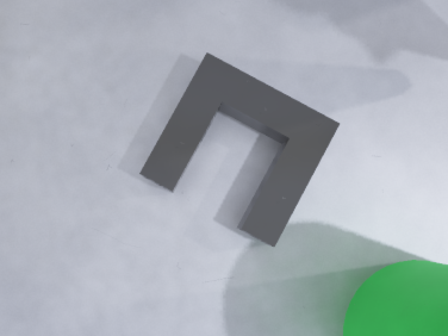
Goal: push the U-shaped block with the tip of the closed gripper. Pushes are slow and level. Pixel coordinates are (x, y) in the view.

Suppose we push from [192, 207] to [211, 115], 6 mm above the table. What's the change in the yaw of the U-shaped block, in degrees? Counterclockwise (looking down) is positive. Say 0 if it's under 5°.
-21
